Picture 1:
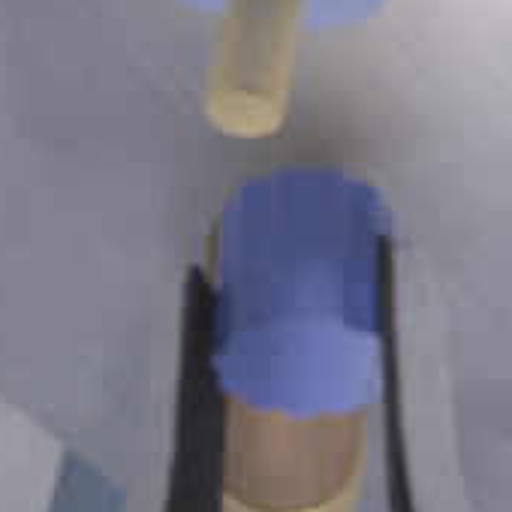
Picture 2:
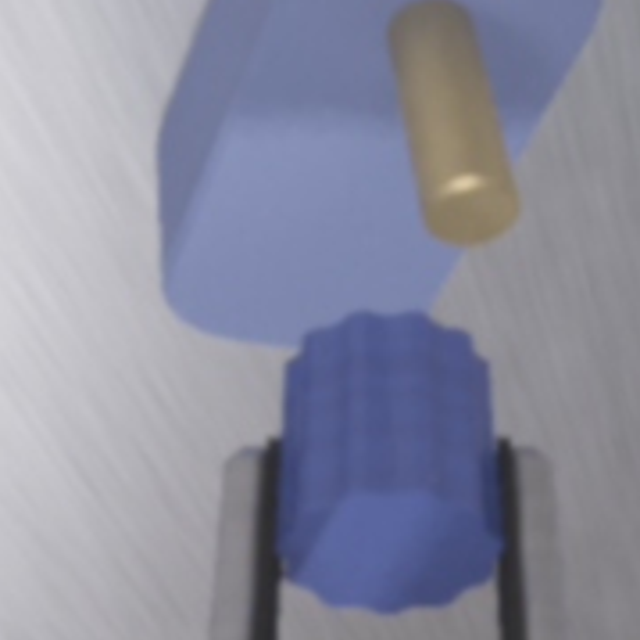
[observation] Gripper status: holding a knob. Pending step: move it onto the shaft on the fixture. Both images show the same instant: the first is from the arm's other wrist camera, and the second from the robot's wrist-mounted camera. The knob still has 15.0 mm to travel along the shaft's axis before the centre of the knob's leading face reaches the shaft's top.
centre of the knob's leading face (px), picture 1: (306, 219)
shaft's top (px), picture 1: (242, 114)
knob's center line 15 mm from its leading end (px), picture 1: (305, 356)
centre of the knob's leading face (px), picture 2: (386, 375)
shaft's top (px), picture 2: (472, 216)
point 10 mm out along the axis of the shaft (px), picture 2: (492, 304)
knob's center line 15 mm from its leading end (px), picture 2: (388, 539)
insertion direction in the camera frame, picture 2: [-0.13, -0.68, 0.72]
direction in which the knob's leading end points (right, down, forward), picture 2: [-0.01, -0.68, 0.73]
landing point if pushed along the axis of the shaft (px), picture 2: (364, 237)
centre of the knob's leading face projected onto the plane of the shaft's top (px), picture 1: (324, 100)

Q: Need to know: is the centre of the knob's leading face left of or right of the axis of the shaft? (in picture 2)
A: left

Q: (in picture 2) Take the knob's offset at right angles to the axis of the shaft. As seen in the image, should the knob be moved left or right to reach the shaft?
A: Right

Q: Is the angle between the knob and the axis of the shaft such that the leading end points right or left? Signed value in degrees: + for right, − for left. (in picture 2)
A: 7

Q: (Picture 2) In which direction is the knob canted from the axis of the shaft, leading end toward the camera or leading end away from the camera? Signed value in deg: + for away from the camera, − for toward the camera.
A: 1

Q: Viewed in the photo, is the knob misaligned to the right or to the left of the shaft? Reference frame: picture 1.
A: Right

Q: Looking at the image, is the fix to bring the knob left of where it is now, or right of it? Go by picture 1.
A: The fix is to bring it left.
